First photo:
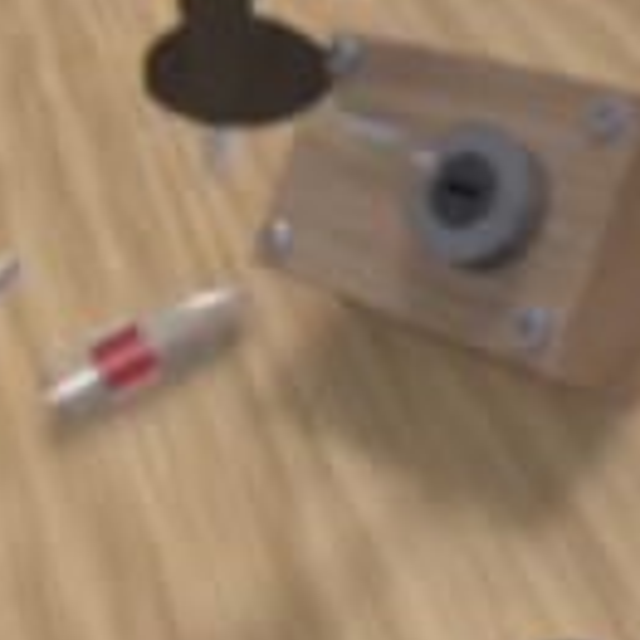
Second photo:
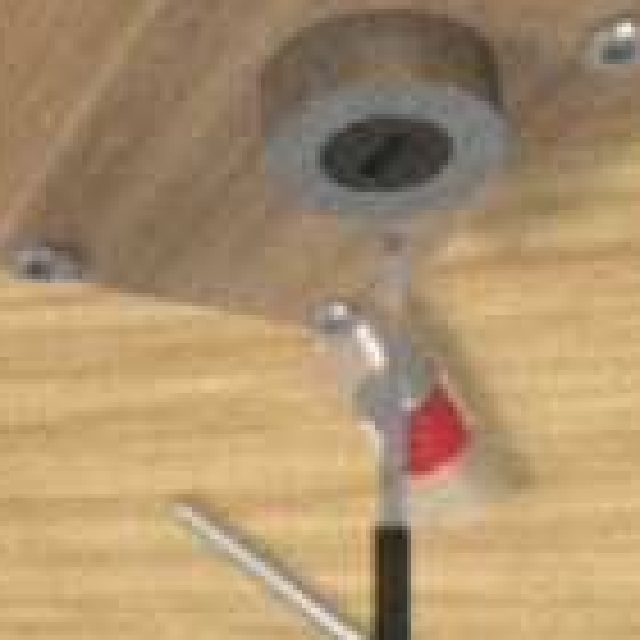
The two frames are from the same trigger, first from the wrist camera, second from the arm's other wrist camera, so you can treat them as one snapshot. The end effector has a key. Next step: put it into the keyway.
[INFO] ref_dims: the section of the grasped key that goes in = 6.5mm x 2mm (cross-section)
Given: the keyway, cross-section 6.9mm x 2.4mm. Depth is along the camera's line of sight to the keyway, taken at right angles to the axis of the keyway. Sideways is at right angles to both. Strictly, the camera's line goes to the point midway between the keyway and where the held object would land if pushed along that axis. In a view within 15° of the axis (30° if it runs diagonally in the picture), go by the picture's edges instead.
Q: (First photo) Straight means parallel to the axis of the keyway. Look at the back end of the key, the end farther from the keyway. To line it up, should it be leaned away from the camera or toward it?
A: Toward it
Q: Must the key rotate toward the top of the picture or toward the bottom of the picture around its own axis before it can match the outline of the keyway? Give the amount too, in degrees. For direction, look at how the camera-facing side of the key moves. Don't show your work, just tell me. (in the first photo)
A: 30° down
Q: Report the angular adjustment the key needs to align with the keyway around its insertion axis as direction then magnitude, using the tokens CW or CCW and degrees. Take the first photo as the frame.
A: CW 30
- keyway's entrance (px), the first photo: (462, 190)
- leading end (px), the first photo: (434, 171)
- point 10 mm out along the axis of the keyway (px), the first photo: (427, 171)
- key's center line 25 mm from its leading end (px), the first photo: (313, 110)
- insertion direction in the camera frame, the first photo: [0.66, 0.11, 0.74]
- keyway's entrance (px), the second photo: (385, 155)
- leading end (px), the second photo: (393, 236)
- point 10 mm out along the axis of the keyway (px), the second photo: (395, 249)
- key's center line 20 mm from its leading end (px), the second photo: (392, 450)
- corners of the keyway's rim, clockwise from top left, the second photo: (392, 132), (416, 138), (378, 177), (355, 171)
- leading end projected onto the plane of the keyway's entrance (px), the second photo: (384, 150)
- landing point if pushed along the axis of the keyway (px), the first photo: (466, 188)
